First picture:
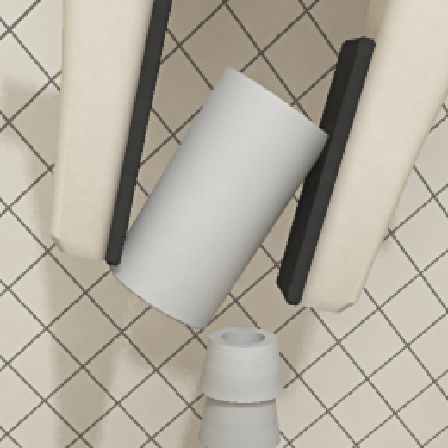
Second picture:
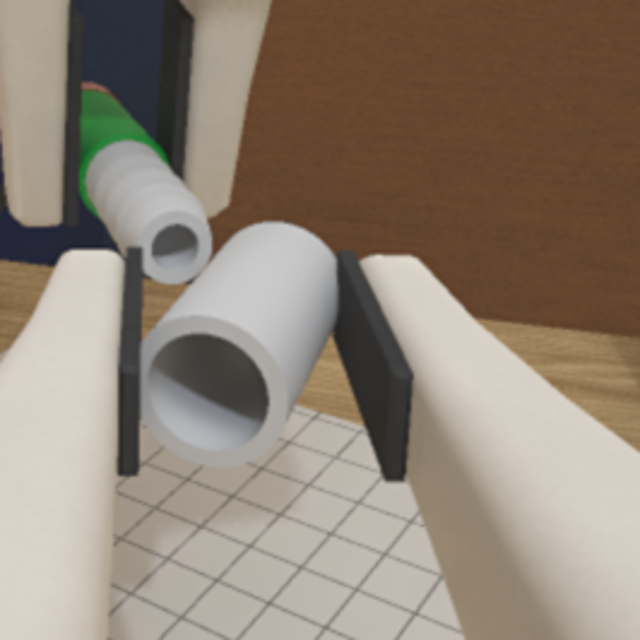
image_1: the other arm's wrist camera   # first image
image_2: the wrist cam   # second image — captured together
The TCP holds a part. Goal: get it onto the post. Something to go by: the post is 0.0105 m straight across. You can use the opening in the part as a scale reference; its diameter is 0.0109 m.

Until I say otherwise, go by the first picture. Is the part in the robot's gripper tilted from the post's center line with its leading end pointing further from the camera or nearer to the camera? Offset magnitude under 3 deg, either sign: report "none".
Nearer
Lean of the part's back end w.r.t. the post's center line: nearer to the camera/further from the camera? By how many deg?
Further, 3.6 deg
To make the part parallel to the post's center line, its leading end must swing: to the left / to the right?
Right
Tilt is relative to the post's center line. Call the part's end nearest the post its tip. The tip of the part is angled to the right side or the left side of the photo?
It is angled to the left side.
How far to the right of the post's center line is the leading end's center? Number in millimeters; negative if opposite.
-10.5
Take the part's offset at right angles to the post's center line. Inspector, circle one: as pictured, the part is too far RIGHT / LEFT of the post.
Left
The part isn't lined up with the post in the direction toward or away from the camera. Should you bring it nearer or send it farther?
Nearer
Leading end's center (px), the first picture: (157,297)
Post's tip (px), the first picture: (243,337)
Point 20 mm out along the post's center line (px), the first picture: (250,162)
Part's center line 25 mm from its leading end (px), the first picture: (275,109)
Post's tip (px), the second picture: (175,247)
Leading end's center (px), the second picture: (279,284)
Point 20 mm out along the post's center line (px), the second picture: (227,318)
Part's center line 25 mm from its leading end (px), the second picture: (209,388)
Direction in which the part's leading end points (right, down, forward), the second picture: [0.36, -0.24, 0.90]
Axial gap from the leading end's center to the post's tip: 4.0 mm
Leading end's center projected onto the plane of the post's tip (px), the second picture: (267,272)
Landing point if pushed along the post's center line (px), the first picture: (157,328)
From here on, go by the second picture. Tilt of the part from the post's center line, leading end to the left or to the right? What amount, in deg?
Right, 32.1 deg
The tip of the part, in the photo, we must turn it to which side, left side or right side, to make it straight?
left
